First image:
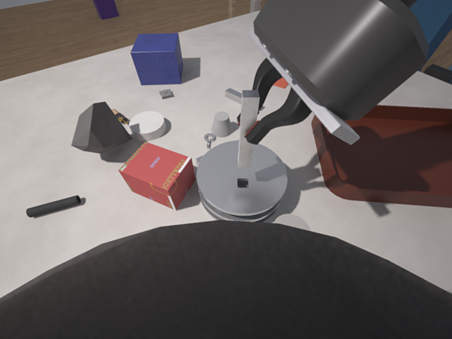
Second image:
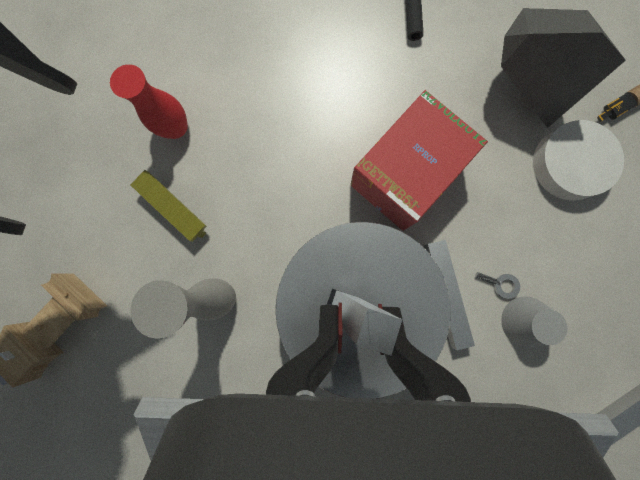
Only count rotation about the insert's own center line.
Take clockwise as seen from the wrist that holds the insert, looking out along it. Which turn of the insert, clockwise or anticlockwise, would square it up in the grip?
anticlockwise

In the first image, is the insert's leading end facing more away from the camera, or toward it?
away
